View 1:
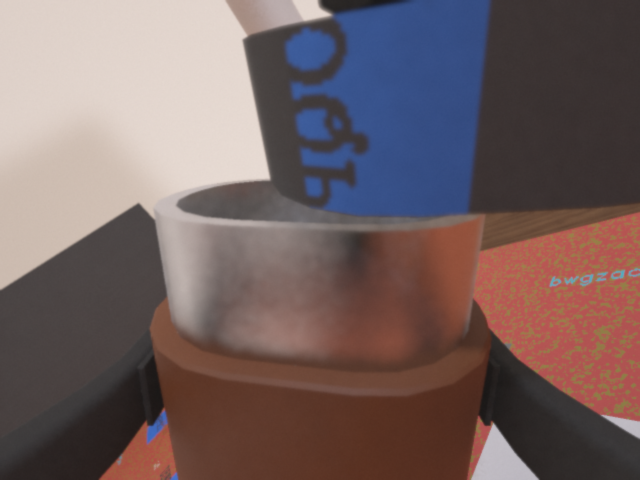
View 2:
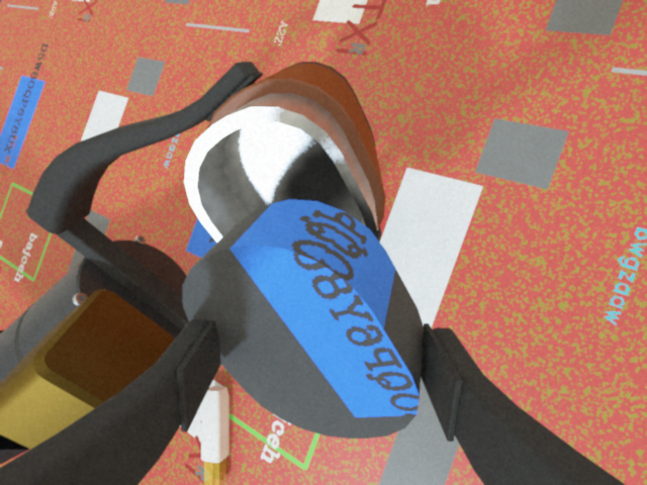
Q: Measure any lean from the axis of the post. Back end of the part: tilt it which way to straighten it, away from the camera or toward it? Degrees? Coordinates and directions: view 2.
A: Toward the camera, 4°
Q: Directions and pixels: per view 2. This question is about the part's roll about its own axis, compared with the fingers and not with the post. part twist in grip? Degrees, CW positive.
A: -33°
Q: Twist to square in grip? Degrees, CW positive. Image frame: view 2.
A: +33°
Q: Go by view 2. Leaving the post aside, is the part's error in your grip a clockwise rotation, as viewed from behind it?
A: No
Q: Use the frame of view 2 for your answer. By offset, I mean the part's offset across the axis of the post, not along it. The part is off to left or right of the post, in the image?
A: Right
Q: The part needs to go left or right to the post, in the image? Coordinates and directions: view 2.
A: Left
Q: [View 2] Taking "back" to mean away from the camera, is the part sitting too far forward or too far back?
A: too far back
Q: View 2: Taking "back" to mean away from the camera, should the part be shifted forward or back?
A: forward
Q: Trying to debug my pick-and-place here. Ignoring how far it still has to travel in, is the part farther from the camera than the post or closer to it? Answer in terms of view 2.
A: Farther
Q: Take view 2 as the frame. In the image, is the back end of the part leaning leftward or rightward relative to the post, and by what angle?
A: Leftward, 12°
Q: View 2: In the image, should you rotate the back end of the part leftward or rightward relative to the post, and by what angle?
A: Rightward, 12°
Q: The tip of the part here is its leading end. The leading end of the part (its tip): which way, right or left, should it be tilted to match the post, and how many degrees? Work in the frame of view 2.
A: Left, 12°
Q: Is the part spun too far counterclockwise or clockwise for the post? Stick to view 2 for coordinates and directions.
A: Counterclockwise
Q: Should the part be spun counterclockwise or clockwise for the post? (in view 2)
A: Clockwise
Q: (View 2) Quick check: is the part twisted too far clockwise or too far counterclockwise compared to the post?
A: counterclockwise
